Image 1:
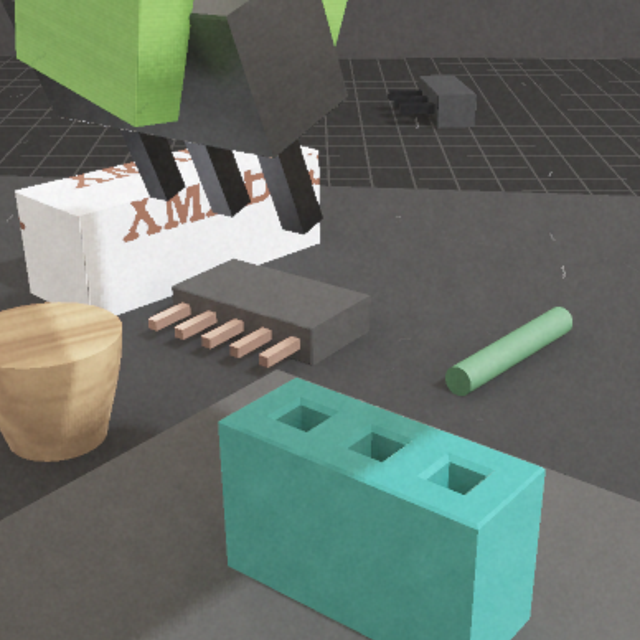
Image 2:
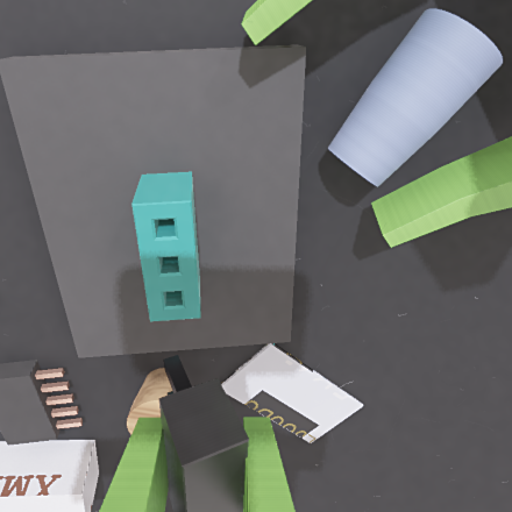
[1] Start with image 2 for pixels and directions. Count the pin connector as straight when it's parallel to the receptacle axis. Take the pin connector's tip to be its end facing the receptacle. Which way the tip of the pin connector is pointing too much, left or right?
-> It points too much to the left.
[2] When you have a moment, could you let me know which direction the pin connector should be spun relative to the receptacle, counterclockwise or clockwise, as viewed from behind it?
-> Counterclockwise
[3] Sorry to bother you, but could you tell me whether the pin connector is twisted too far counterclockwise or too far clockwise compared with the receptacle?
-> Clockwise
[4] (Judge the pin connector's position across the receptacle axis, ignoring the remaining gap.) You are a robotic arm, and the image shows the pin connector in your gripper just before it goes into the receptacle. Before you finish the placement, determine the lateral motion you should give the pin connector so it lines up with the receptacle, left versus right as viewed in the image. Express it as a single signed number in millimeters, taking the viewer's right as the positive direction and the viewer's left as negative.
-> -3.7 mm
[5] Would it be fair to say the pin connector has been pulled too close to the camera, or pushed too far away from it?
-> pushed
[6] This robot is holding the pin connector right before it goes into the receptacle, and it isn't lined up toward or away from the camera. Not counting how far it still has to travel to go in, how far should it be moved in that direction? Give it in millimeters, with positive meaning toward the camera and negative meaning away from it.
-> +22.3 mm
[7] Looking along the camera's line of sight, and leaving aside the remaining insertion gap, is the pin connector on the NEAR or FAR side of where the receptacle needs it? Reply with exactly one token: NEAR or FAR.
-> FAR
